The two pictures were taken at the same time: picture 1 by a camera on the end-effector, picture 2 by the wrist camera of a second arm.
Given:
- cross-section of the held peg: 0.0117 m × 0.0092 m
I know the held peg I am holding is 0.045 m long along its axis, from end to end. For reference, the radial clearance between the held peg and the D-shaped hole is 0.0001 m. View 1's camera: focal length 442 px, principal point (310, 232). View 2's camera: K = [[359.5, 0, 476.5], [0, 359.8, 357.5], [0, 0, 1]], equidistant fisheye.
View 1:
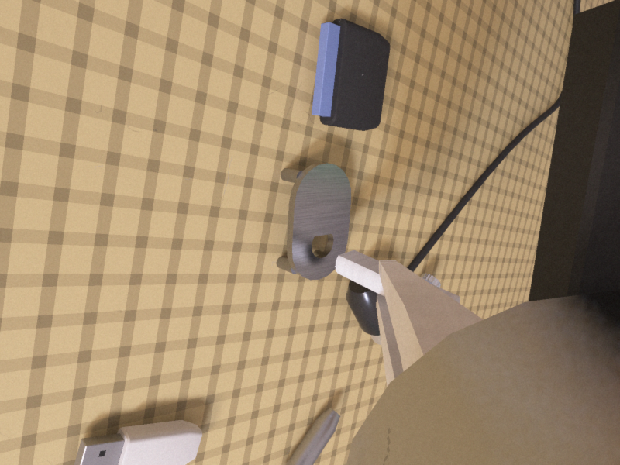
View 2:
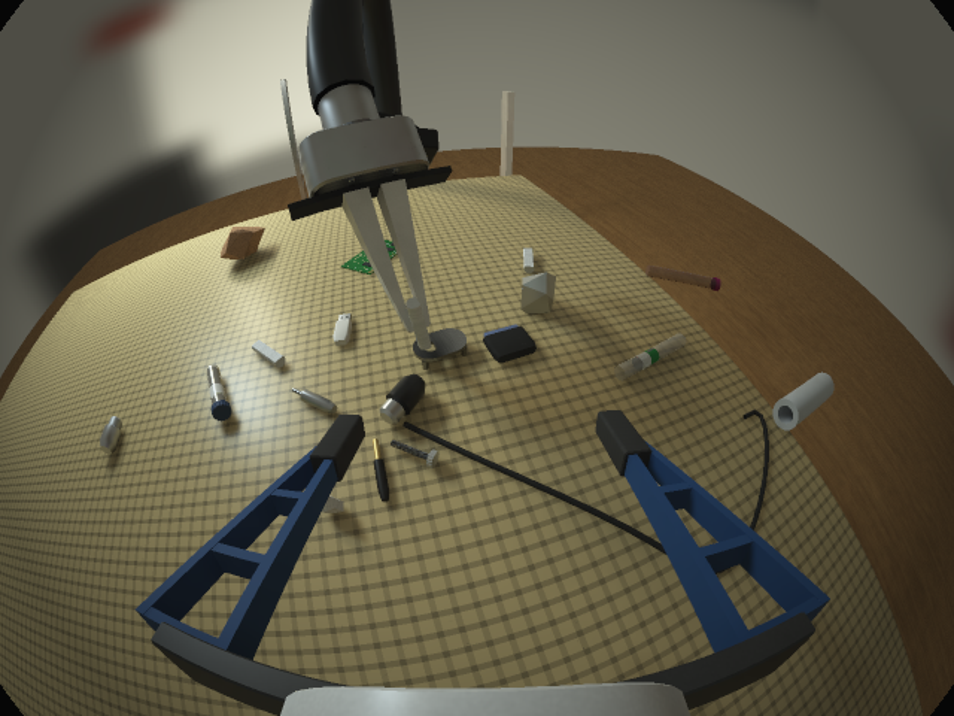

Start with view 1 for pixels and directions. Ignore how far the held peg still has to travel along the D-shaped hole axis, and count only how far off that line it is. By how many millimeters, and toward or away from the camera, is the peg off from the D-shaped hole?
6.3 mm away from the camera.

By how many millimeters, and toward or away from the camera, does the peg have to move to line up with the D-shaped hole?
6.3 mm toward the camera.

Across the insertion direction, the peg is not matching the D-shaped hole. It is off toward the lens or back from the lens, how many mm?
Back from the lens, 6.3 mm.

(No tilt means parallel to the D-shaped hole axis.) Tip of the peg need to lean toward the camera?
No

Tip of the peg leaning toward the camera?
Yes

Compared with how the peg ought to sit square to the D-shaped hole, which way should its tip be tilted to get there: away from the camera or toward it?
Away from the camera

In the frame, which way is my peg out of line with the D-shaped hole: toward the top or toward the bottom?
bottom

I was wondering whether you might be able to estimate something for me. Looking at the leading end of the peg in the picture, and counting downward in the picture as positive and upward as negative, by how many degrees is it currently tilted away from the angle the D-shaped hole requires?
-5°
